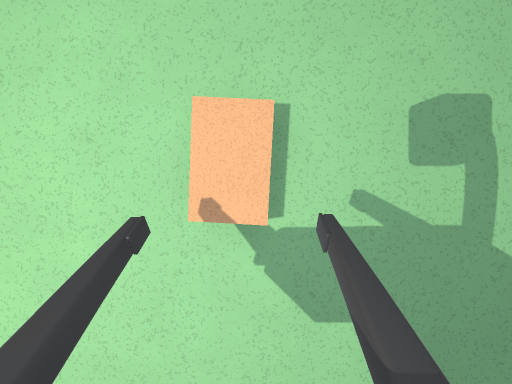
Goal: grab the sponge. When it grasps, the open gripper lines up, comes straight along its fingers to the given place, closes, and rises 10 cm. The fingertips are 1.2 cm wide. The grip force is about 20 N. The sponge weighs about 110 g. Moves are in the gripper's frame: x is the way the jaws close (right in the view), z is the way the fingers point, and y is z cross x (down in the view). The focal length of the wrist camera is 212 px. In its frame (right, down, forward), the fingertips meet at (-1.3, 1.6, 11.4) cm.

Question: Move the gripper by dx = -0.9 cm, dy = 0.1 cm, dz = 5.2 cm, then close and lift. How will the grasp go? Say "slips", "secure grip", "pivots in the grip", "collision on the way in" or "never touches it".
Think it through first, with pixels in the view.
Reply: Open fingertips: (166, 177) and (288, 175)
Their height above the table: 2.4 cm
Way in: clear.
The fingers overlap it by 0.5 cm from their tips.
Width at the pads: 5.9 cm
Once gripped, the pads press on it about 5° from head-on.
Weight: about 110 g
Center of mass: (232, 163)
The pads can hold that.
Answer: secure grip

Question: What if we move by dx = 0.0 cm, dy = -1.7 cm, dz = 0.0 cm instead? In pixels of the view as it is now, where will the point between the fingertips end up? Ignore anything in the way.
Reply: (228, 196)

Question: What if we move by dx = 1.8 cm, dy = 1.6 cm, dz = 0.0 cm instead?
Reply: (265, 243)
